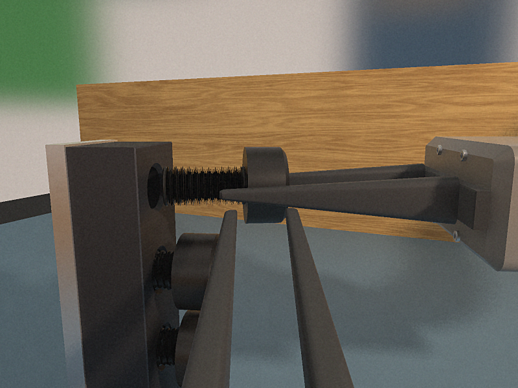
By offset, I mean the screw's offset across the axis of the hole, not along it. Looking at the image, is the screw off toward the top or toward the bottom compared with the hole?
It's off toward the top of the image.
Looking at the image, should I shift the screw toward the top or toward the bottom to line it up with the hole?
Shift it toward the bottom of the image.
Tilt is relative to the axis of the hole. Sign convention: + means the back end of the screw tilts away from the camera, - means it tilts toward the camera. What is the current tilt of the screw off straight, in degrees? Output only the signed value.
+13
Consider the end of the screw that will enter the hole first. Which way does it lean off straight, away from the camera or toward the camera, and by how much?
Toward the camera, 13°
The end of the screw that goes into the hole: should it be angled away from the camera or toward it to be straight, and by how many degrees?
Away from the camera, 13°
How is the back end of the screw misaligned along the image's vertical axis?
Tilted up
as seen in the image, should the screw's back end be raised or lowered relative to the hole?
it should be lowered.
